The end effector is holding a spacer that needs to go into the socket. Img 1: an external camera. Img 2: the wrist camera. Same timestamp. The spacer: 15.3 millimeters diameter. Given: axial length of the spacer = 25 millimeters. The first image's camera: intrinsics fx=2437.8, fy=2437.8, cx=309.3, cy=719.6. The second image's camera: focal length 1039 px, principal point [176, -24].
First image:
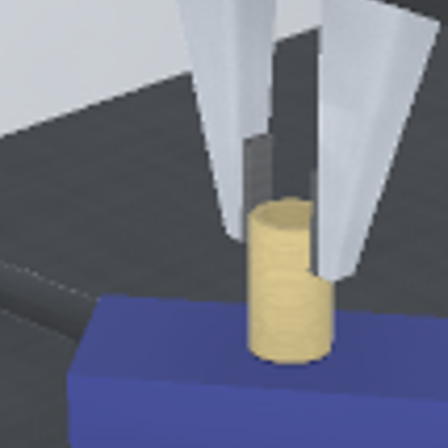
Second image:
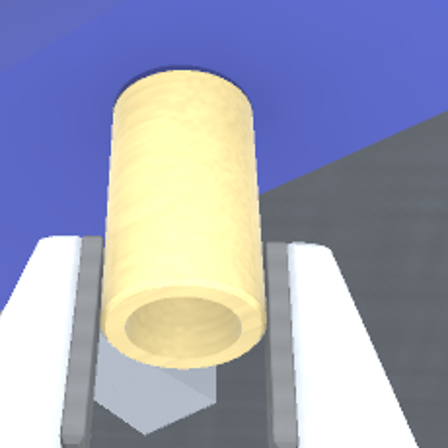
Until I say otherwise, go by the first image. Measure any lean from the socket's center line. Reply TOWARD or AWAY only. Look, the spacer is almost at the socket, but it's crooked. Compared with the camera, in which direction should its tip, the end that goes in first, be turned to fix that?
AWAY

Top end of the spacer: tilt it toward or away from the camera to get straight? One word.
toward
